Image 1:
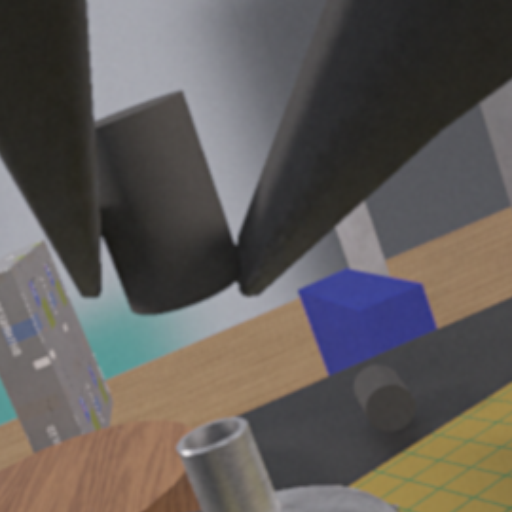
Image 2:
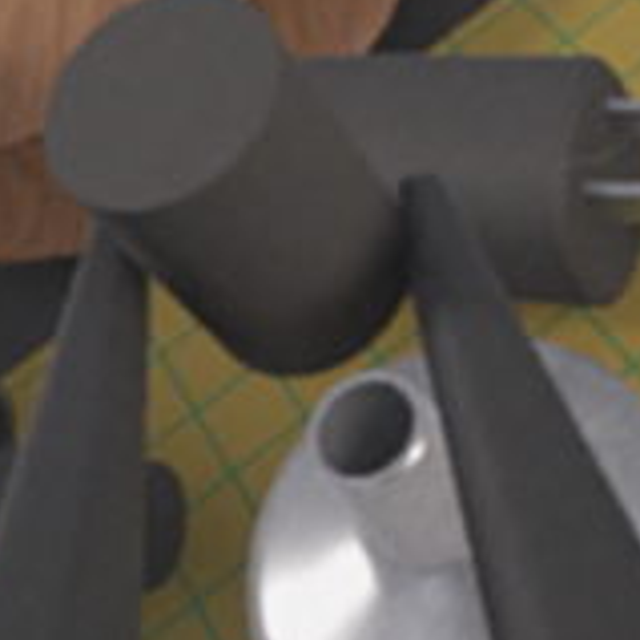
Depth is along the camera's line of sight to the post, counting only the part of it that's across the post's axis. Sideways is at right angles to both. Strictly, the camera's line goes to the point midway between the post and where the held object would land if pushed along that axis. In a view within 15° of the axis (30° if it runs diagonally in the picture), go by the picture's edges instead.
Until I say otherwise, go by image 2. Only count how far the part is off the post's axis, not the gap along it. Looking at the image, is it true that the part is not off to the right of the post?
No

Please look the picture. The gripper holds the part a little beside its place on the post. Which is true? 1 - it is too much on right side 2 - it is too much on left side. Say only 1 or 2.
1

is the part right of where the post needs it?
yes

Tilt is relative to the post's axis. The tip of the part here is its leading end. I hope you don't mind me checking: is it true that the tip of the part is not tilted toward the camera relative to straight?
Yes

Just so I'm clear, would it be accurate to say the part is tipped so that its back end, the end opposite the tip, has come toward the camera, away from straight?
Yes

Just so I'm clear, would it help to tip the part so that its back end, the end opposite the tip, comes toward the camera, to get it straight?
No
